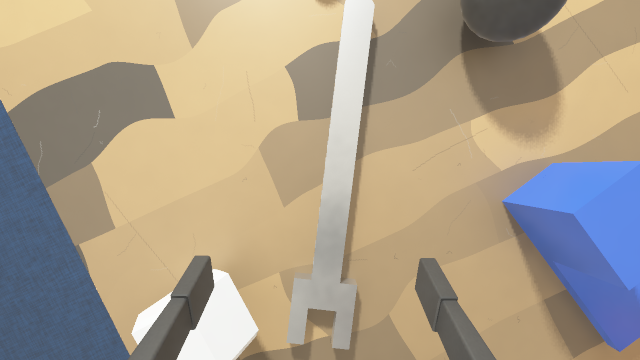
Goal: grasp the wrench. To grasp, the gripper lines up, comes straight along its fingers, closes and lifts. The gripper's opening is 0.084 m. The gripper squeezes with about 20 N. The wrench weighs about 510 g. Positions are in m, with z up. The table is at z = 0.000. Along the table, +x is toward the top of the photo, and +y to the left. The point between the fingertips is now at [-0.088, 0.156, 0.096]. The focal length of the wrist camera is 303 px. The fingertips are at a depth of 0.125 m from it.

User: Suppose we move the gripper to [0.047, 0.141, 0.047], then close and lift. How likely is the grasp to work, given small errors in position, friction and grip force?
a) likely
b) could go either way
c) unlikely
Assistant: c

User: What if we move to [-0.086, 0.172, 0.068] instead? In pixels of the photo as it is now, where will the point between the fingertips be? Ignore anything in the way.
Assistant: [284, 250]

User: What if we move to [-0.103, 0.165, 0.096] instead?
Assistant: [293, 309]

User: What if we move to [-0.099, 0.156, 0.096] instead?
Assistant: [315, 299]
